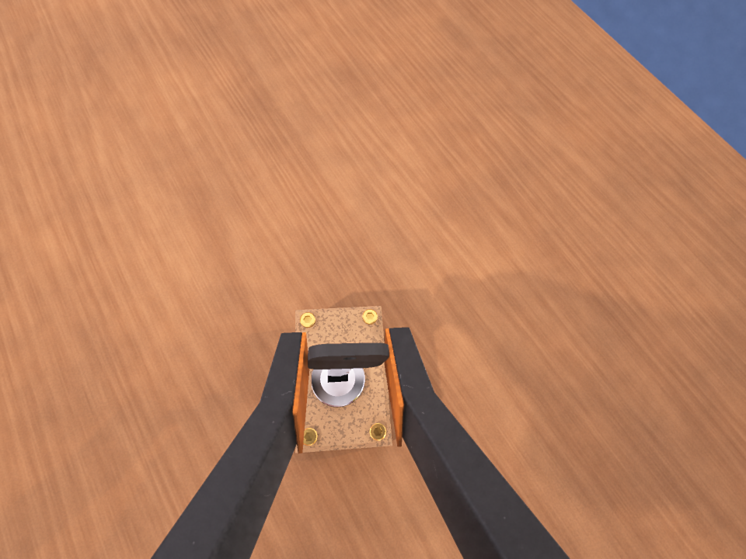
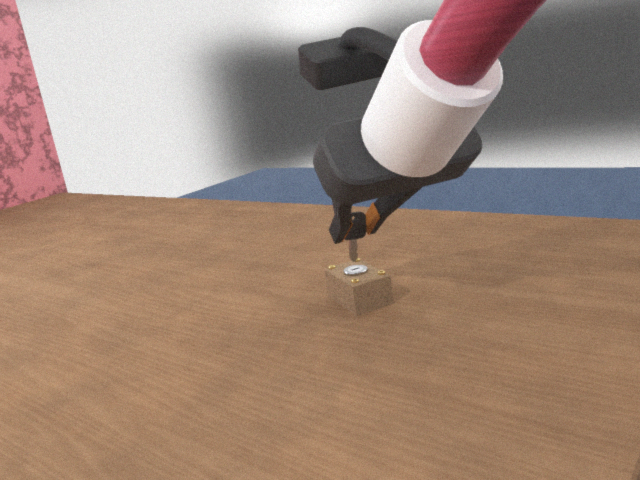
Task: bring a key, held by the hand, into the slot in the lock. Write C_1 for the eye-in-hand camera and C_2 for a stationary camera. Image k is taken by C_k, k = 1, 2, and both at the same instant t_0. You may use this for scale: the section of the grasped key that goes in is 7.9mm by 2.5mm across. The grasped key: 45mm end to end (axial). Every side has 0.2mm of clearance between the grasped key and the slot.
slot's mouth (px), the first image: (337,378)
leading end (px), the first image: (337,372)
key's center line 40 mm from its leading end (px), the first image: (349,352)
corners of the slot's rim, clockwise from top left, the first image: (327,375), (347,374), (348,381), (327,382)
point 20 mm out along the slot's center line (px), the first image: (336,370)
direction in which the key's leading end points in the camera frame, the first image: [-0.17, 0.36, 0.92]
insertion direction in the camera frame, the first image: [-0.05, 0.36, 0.93]
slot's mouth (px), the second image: (355,268)
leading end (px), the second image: (353,261)
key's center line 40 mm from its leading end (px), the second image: (353,217)
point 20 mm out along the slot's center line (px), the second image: (352,248)
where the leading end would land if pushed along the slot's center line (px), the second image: (354,268)
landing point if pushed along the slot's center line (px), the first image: (337,375)
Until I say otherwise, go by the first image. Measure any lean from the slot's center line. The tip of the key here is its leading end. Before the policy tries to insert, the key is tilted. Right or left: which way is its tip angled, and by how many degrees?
Left, 7 degrees
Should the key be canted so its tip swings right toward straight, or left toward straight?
Right
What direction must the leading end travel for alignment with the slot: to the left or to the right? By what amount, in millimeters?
0 mm
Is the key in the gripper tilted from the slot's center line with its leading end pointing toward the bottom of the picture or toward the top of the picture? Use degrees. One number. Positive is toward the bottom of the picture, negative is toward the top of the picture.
0
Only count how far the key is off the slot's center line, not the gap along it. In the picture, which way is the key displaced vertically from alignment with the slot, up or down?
Up
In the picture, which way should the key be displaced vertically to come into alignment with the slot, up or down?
Down
